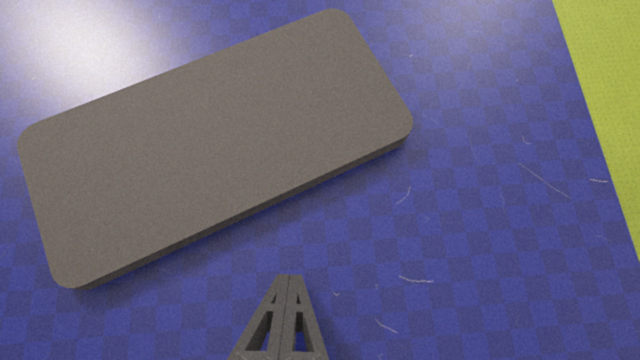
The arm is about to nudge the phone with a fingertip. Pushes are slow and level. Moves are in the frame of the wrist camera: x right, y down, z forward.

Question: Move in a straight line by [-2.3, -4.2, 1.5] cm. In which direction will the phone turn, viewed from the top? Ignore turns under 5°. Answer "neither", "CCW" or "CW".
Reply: neither
